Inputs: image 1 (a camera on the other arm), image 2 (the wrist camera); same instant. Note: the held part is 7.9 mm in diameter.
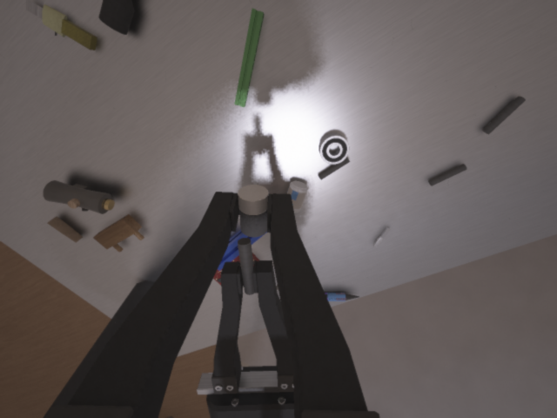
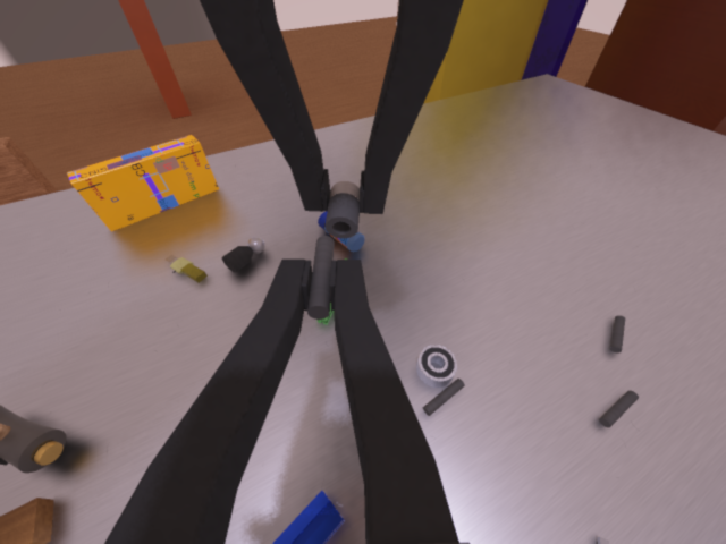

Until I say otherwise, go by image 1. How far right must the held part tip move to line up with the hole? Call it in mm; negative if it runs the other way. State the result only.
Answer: +6

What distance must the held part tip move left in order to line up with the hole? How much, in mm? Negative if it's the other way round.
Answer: -6

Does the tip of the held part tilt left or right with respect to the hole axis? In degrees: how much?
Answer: left, 3°

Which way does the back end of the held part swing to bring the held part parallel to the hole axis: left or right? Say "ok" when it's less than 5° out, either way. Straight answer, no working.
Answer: ok

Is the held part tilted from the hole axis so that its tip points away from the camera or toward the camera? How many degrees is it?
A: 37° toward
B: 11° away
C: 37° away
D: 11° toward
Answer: B

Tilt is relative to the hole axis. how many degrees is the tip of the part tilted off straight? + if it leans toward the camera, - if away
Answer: -11°

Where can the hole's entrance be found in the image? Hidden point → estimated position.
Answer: (254, 228)

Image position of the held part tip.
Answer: (244, 241)

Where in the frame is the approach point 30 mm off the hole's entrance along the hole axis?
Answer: (255, 263)

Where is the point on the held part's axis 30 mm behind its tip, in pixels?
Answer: (249, 280)

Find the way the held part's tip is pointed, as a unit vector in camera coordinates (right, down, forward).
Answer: [-0.04, -0.90, -0.44]

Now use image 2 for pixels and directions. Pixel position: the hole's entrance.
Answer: (341, 228)

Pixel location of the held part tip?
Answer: (325, 242)

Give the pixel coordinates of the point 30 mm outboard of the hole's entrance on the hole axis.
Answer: (334, 283)

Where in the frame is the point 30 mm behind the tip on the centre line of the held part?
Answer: (320, 294)

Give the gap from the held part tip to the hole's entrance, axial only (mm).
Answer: 10 mm

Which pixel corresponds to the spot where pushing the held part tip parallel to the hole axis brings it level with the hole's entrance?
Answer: (327, 226)

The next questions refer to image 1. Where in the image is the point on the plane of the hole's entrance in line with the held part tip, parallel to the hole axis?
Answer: (243, 228)

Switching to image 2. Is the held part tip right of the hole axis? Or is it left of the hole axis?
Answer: left
